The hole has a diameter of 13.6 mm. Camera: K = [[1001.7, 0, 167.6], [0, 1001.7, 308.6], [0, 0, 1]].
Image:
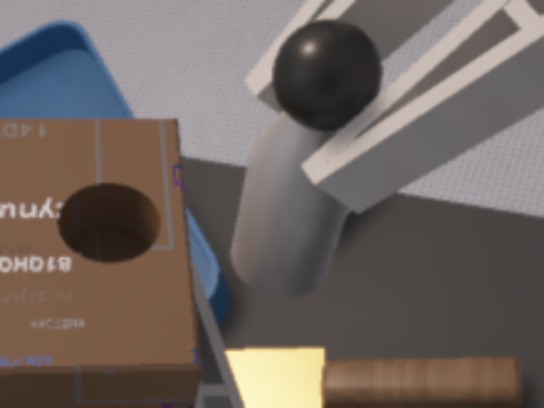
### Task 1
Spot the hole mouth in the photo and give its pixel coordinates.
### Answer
(109, 221)
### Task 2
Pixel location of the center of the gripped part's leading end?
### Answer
(279, 260)
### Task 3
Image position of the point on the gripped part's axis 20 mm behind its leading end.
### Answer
(307, 150)
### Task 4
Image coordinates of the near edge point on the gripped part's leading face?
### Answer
(276, 296)
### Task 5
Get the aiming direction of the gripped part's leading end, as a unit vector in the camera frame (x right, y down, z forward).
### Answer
[-0.06, 0.57, 0.82]
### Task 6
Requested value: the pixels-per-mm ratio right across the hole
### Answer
7.6
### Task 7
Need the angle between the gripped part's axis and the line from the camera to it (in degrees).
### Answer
39
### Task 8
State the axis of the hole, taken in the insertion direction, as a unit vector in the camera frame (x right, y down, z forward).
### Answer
[-0.06, 0.57, 0.82]
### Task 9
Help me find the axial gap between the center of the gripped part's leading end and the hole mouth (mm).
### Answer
2
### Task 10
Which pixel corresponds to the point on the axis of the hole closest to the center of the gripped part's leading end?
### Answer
(109, 210)
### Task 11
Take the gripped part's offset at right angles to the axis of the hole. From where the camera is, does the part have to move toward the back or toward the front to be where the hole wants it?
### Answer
back
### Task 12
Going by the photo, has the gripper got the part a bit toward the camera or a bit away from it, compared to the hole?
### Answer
A bit toward the camera, 4 mm.
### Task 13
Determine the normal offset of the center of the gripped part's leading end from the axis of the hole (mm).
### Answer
23
